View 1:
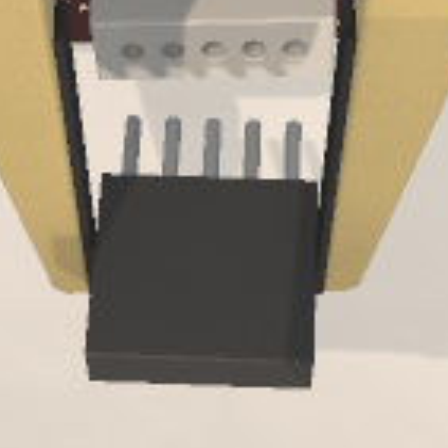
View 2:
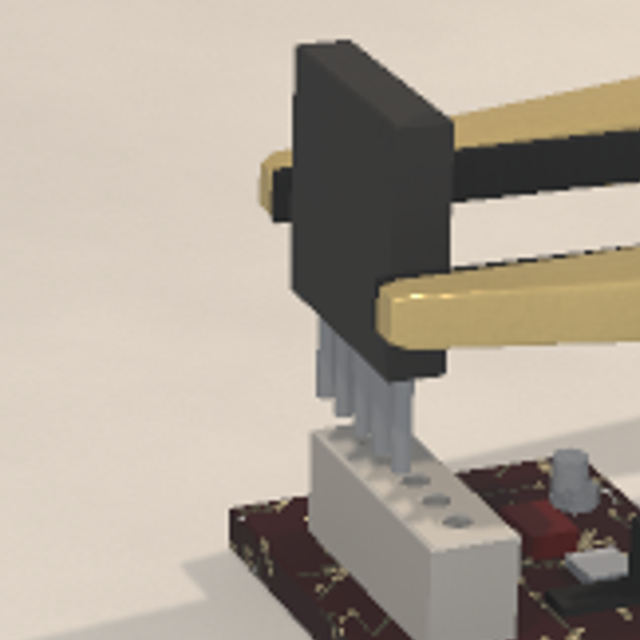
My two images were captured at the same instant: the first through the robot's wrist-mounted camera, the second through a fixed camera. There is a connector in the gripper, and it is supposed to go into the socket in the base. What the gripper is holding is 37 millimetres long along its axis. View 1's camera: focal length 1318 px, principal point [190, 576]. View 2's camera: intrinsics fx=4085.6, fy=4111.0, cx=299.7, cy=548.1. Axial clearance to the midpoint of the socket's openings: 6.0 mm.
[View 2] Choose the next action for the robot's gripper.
Roll the connector 2 deg counterclockwise, as seen from its tail end. Shift the connector 5 mm right and 2 mm away from the camera. Then push it straight in.
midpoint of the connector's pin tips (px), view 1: [213, 123]
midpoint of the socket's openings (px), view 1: [213, 52]
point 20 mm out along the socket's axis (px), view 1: [210, 182]
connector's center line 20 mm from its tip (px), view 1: [206, 254]
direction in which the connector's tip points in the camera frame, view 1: [0.05, -0.92, 0.38]
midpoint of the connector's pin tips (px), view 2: [362, 432]
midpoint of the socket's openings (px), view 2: [413, 479]
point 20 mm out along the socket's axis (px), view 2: [421, 295]
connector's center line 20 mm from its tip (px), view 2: [367, 243]
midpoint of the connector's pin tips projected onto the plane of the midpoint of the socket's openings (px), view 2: [360, 487]
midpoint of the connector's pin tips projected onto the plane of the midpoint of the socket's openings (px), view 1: [214, 86]

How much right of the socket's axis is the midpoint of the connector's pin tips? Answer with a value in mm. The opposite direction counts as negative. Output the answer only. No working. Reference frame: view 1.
0

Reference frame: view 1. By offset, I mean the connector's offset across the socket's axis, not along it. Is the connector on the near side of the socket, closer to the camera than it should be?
No

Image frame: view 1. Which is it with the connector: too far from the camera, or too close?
Too far from the camera, 6 mm.
